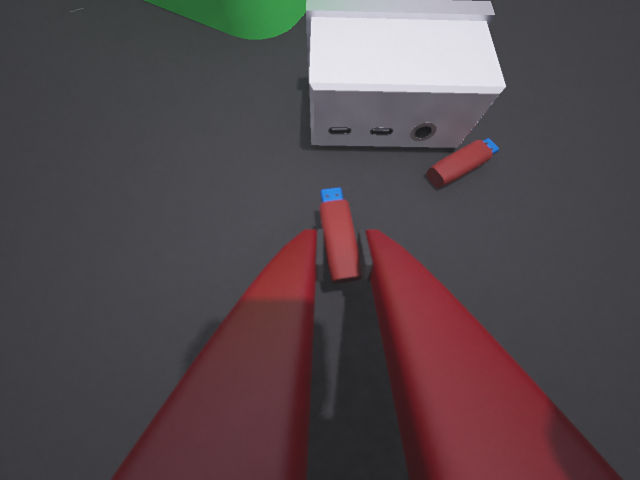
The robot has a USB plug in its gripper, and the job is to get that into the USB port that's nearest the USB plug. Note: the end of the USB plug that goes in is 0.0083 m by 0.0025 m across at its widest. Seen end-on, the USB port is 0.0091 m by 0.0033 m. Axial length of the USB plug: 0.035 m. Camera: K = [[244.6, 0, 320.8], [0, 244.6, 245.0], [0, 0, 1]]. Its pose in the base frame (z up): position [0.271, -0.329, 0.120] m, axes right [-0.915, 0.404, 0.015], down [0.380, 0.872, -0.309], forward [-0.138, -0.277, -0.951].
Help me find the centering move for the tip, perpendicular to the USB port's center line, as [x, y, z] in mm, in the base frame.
[-3.8, 1.7, -3.1]

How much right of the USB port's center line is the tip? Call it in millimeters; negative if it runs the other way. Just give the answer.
-3.9

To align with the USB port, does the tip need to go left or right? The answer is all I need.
Right

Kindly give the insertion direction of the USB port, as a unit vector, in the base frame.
[-0.41, -0.91, 0.00]

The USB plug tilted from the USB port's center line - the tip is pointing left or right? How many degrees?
Left, 8°

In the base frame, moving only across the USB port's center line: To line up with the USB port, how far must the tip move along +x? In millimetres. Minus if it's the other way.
-3.8

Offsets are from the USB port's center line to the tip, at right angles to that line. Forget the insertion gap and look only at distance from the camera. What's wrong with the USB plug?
Too close to the camera.

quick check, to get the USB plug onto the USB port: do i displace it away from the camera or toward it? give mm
away from the camera, 3.4 mm

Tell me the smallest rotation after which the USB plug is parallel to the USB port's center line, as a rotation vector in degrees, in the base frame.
[-3, 1, -8]

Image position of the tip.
(330, 190)

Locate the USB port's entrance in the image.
(339, 130)

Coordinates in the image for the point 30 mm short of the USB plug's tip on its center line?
(344, 264)

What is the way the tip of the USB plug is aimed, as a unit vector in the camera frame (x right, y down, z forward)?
[-0.13, -0.92, 0.36]

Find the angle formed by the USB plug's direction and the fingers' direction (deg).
33°

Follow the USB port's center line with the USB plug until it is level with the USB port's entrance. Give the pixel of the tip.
(330, 124)
